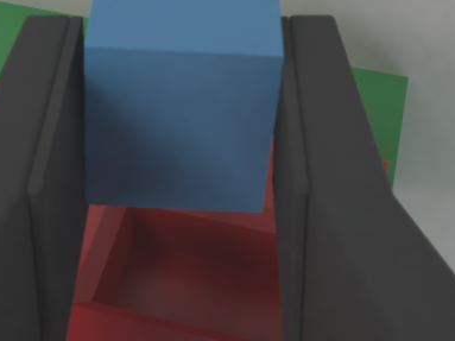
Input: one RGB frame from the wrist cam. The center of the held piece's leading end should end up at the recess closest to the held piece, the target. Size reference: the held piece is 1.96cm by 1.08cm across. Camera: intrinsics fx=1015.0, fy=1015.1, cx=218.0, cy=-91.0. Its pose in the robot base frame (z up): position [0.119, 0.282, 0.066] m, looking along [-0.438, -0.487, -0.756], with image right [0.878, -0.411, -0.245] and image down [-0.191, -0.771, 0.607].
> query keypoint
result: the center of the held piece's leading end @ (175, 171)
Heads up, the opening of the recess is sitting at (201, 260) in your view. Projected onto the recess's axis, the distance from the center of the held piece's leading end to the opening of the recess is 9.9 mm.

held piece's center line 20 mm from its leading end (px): (184, 42)
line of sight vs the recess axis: 32°
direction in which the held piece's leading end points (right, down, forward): [-0.07, 0.82, 0.56]
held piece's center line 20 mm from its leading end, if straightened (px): (170, 52)
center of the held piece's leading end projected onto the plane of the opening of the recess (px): (177, 221)

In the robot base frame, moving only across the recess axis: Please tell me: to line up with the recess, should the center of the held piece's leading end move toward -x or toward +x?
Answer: +x

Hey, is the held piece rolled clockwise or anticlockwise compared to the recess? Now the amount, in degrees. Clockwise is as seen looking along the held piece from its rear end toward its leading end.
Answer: anticlockwise, 14°

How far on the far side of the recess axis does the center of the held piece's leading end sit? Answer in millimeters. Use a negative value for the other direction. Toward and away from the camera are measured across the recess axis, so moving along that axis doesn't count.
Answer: 5.5

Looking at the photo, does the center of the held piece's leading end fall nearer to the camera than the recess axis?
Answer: no

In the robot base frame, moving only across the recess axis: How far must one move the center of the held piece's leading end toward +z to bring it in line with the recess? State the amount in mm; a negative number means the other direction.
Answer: 4.4

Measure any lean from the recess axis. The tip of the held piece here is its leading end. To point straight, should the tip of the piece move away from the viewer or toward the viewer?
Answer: away

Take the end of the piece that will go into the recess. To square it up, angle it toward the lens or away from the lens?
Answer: Away from the lens

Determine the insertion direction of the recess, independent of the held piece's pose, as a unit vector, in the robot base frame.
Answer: [-0.43, -0.90, 0.00]

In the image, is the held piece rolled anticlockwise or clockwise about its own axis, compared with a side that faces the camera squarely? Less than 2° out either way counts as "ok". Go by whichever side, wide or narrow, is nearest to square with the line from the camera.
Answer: ok
